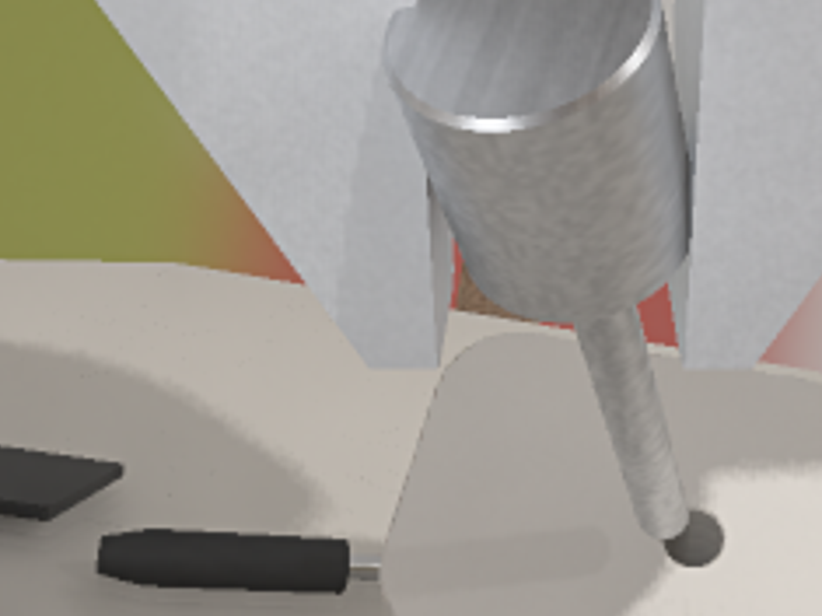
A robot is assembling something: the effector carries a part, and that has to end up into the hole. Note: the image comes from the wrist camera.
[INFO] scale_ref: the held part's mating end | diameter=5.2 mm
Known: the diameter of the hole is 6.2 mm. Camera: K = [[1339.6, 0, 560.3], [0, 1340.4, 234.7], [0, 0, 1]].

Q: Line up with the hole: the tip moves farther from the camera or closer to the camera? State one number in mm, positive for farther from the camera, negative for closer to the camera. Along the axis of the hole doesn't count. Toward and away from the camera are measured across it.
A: 0.1
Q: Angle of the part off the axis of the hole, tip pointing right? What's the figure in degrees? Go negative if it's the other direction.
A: 6
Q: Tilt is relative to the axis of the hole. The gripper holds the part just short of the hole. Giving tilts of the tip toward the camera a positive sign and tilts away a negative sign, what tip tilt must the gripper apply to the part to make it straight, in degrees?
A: -3°
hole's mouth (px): (693, 537)
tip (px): (662, 514)
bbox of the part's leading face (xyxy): [637, 490, 689, 539]
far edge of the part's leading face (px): (662, 490)
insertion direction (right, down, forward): [0.09, 0.57, 0.82]
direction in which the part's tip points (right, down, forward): [0.19, 0.60, 0.78]
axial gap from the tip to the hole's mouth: 6.2 mm
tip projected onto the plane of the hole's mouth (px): (664, 538)
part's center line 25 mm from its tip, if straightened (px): (655, 396)
